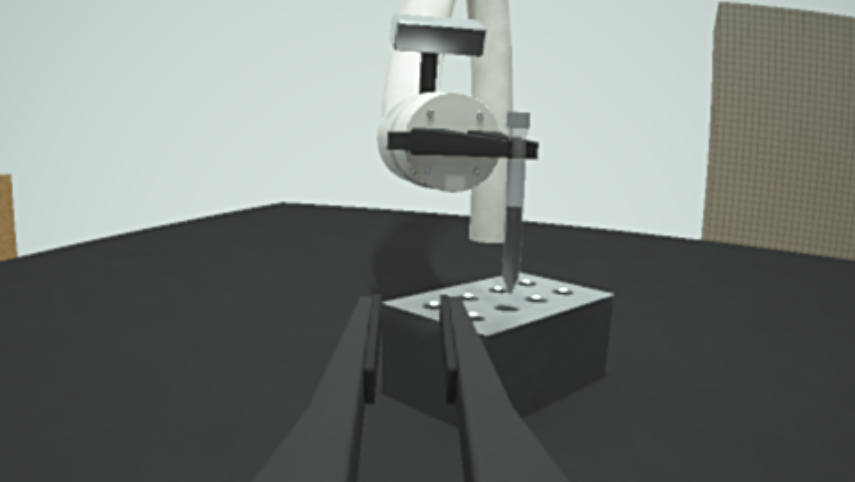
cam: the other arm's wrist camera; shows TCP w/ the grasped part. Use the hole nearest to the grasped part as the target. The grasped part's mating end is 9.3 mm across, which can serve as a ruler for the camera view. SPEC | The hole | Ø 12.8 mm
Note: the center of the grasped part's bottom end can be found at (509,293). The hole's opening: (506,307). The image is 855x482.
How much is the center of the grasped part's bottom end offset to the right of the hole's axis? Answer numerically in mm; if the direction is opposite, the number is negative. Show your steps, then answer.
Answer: Tip at (509,293), hole at (506,307)
Gap along the axis ≈ 7.6 mm
Pushed straight in, it lands at (508,307)
Its miss has a component of 2.4 px to the right
Scale that way ≈ 1.91 px/mm
Offset = 2.4 / 1.91 = 1.3 mm
Final answer: +1.3
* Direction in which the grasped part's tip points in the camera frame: [-0.02, 0.96, 0.27]
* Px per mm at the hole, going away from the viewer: 0.5
